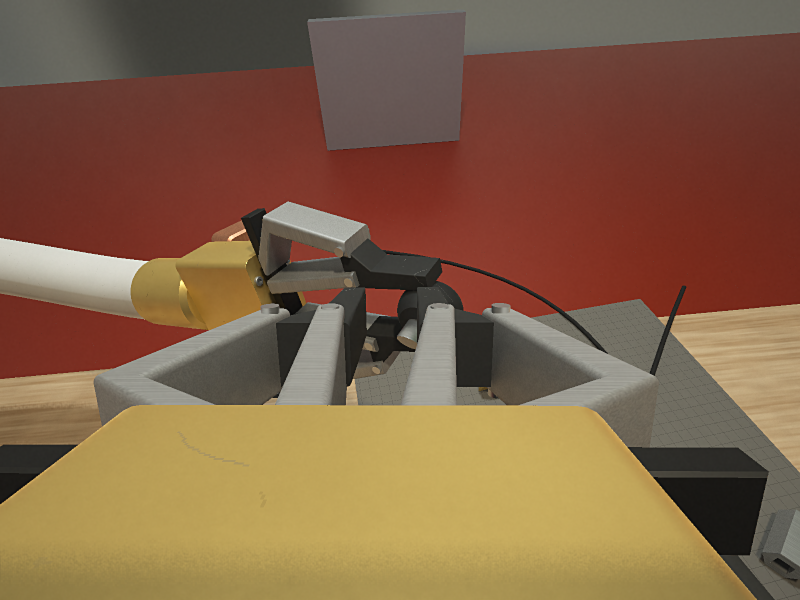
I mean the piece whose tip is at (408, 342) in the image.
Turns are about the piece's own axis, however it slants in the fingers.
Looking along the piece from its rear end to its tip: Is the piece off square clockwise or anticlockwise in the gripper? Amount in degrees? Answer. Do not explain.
anticlockwise, 24°
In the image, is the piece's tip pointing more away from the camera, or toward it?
toward
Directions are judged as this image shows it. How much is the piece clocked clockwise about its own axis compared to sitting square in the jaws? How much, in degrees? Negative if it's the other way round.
24
